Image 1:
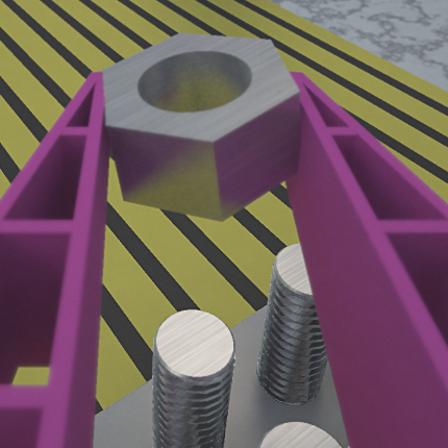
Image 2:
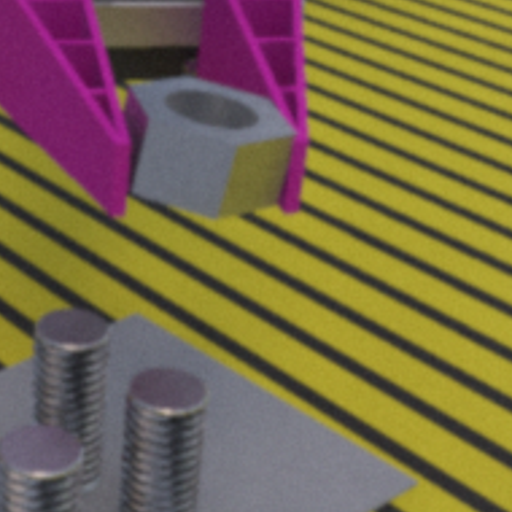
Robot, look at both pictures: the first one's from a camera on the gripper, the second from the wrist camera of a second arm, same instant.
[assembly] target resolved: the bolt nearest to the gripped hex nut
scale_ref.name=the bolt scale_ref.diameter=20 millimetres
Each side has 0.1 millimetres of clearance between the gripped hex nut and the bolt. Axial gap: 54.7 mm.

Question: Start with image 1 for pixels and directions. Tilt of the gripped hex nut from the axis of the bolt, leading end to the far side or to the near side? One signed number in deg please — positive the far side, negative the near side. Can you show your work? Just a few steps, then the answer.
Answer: Leading end at [203, 155]
10 mm back along its center line: [198, 112]
If it were straight, that would be at [206, 111]
The difference has a component of 0.8 px to the near side
At about 3.06 px/mm, that's 0.8 / 3.06 = 0.3 mm
Its tail end leans asin(0.3 / 10) = 2° that way, so its leading end points to the far side
So: 2
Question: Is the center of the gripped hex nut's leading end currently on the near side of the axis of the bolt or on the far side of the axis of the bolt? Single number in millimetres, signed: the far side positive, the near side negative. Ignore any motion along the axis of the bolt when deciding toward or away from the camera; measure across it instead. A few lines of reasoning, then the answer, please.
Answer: Image 1: leading end at [203, 155], bolt at [194, 341]
Image 2: leading end at [192, 181], bolt at [168, 388]
Let g be the gap along the axis, d the offset away from image 1's camera, and s the offset to the right in image 1
s ≈ -0.8 mm
In image 1 it looks 33.1 mm out along the axis: 0.59 g + 0.81 d = 33.1
In image 2 it looks 45.1 mm out along the axis: 0.83 g - 0.55 d - 0.05 s = 45.1
Solving: g = 54.9 mm, d = 0.9 mm
So: 0.9
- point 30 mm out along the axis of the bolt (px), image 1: [201, 251]
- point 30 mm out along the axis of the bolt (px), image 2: [178, 278]
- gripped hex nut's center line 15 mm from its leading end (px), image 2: [209, 117]
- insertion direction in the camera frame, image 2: [0.00, 0.86, 0.51]
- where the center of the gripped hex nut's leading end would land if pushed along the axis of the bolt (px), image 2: [171, 390]
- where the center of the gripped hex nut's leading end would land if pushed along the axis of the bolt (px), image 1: [191, 338]
